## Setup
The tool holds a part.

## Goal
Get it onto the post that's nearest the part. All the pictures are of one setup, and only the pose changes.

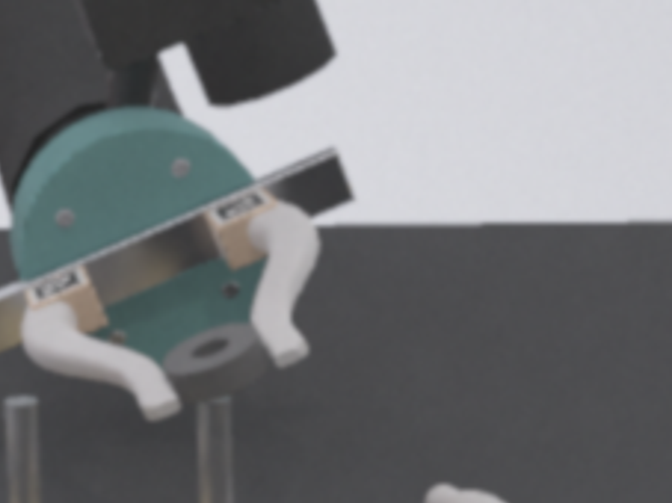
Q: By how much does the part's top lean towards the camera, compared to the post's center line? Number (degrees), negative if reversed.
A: 10.0
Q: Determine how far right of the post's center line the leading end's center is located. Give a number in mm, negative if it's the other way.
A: 2.0
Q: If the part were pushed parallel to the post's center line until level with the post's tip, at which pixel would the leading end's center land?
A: (222, 396)
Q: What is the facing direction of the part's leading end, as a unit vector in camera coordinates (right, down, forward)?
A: [0.40, 0.87, 0.28]

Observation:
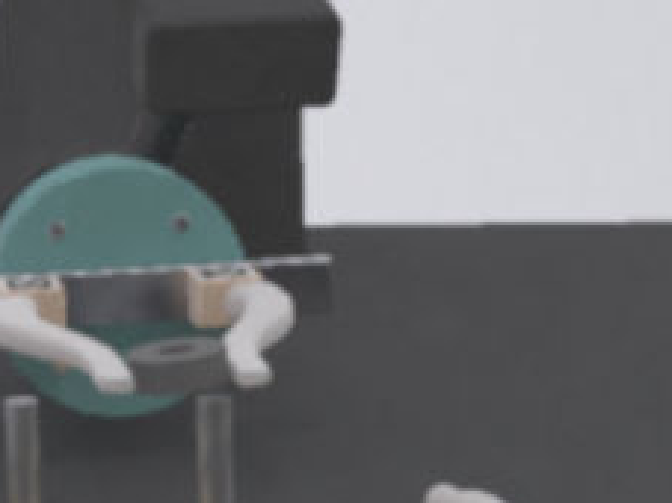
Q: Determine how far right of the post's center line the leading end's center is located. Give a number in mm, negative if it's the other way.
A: -7.3
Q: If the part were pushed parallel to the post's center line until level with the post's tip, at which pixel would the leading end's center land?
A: (180, 397)
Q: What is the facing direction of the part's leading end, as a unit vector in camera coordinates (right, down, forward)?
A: [0.15, 0.97, 0.18]

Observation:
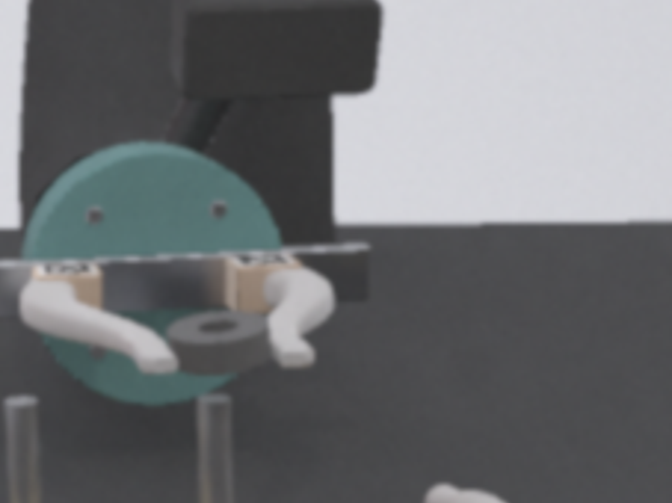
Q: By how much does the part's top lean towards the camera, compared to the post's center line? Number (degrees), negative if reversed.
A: 6.0
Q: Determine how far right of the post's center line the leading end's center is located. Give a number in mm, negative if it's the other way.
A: 1.9
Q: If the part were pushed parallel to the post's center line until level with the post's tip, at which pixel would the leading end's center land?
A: (222, 396)
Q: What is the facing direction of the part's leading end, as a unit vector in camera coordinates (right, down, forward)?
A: [0.14, 0.95, 0.28]

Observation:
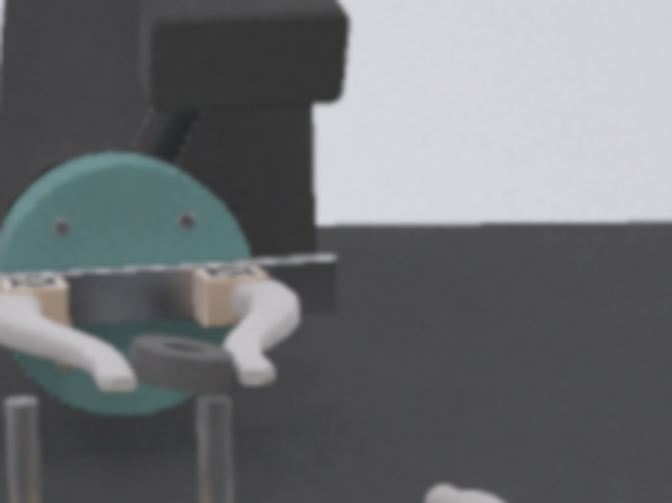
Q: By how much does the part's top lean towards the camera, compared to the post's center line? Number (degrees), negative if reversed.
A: -1.6
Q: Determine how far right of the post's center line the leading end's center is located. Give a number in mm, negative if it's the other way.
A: -7.7
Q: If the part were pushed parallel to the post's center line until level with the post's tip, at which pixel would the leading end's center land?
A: (179, 400)
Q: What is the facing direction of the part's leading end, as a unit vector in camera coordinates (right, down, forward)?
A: [-0.13, 0.97, 0.18]

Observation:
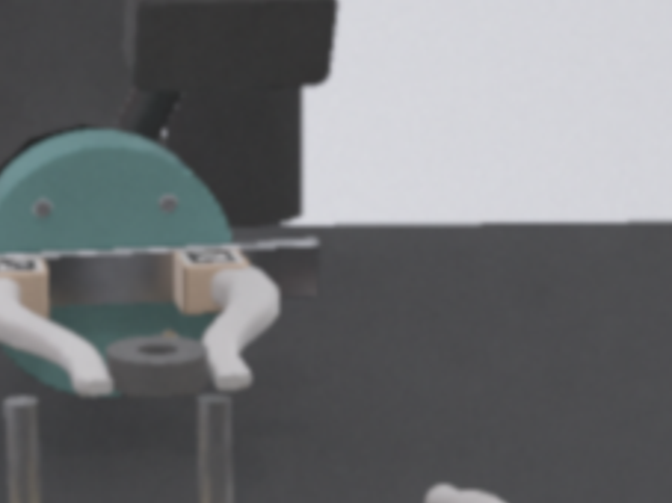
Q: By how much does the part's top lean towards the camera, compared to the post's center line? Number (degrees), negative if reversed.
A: 3.0
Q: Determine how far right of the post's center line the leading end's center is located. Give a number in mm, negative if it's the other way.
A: -12.3
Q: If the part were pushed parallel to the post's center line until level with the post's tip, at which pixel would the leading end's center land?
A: (158, 403)
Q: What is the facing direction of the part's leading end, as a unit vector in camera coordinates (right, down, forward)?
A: [0.04, 0.97, 0.24]

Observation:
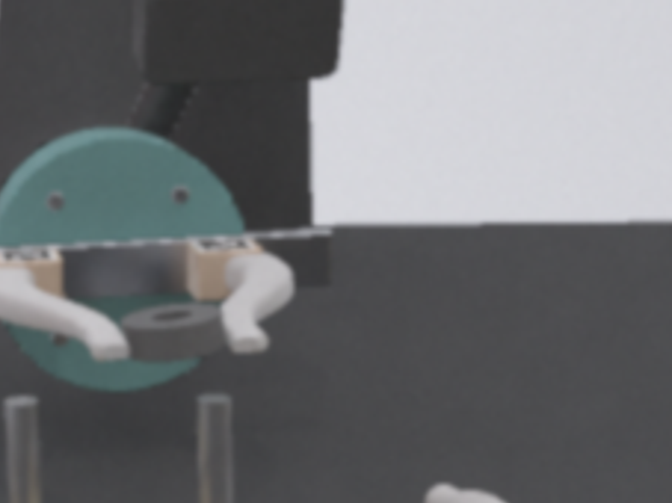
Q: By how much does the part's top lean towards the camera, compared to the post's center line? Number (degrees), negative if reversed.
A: 1.3
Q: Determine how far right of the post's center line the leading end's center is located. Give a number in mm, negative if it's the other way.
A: -8.2
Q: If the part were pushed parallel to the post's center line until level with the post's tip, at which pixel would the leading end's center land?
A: (176, 401)
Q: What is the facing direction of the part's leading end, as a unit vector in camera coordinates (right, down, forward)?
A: [0.14, 0.97, 0.20]

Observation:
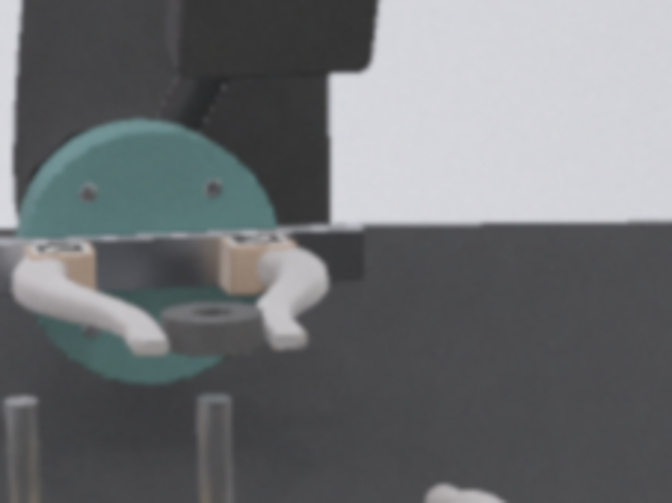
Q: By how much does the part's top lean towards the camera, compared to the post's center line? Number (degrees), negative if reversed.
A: 0.0
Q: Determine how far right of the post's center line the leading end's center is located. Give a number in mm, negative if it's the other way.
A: 0.1
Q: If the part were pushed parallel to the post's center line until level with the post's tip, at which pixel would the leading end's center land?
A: (214, 398)
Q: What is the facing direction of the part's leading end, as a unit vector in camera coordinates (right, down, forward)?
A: [0.05, 0.98, 0.19]
